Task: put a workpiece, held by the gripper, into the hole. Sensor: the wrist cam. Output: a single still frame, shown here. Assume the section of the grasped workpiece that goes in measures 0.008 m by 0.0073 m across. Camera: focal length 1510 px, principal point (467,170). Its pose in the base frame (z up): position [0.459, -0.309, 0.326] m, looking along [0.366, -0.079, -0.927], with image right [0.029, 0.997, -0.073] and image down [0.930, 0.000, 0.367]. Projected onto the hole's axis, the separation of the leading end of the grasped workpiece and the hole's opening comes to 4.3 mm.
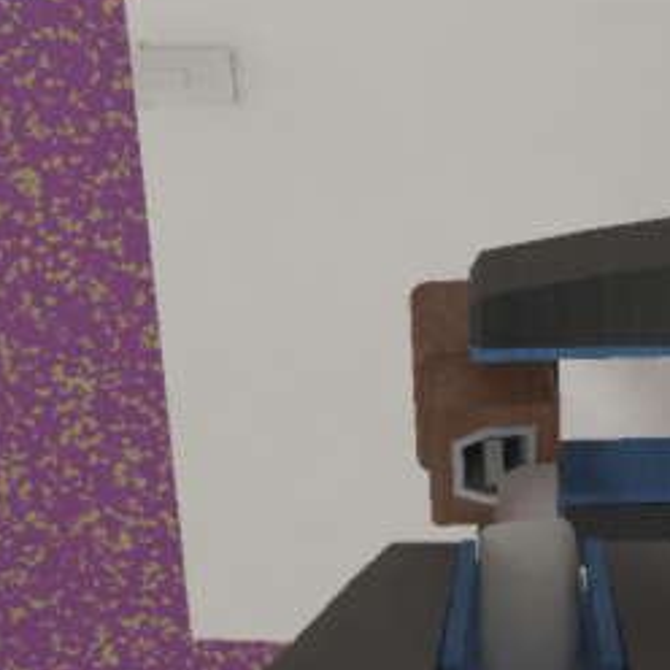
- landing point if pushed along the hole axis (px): (527,470)
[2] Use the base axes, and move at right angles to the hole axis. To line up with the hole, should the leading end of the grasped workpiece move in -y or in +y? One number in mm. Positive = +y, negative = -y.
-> -4.0
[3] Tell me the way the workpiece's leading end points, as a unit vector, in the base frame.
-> [-0.11, -0.04, -0.99]
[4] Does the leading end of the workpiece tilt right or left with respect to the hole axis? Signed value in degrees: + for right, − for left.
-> 5
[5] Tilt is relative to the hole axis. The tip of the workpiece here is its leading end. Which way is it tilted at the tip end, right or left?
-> right
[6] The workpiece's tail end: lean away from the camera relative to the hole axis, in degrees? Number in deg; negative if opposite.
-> 5
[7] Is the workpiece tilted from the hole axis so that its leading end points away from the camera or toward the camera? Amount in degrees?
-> toward, 5 deg
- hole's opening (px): (494,466)
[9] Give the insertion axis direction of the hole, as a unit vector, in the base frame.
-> [-0.02, -0.13, -0.99]
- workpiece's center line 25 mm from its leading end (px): (532,643)
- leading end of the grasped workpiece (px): (530,490)
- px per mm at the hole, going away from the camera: 6.8
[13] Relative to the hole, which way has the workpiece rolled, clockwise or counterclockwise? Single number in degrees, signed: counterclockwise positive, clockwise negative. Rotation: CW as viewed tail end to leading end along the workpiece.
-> 9
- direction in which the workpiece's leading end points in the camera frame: [0.03, -0.47, 0.88]
